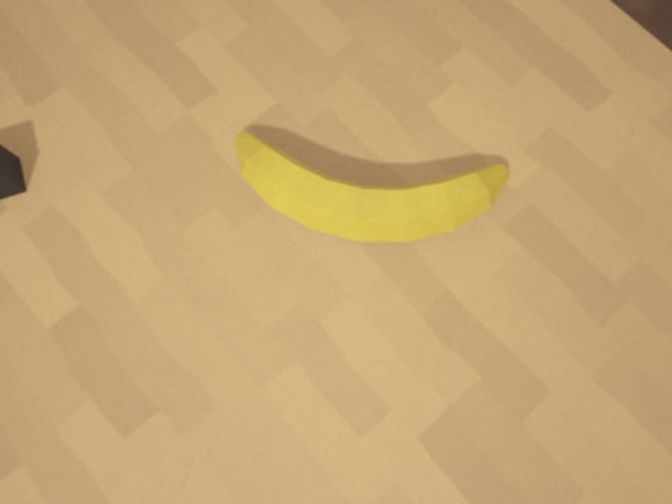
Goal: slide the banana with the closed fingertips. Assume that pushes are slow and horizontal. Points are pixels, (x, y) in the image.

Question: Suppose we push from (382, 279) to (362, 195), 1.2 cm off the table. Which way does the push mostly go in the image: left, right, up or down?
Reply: up

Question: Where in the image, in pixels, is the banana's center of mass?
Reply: (364, 197)

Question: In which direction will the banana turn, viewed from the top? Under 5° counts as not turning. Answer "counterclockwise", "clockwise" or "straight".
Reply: straight
